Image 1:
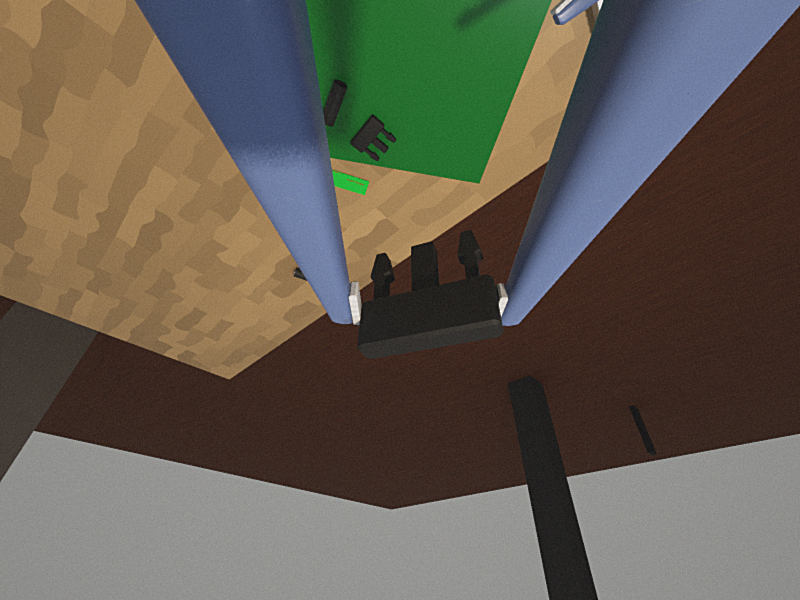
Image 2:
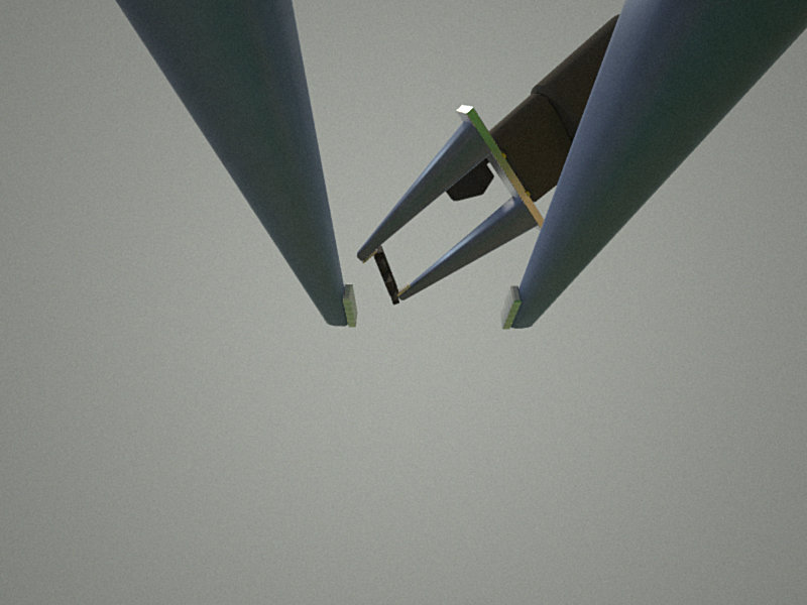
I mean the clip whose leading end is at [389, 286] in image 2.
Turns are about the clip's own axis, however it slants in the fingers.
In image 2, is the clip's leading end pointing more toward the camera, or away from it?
Toward
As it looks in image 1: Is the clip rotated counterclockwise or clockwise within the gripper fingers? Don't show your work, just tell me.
Counterclockwise
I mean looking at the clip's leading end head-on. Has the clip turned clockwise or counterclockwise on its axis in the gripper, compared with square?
Clockwise
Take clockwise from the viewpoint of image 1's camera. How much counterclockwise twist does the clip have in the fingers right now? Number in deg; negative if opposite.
+21.4
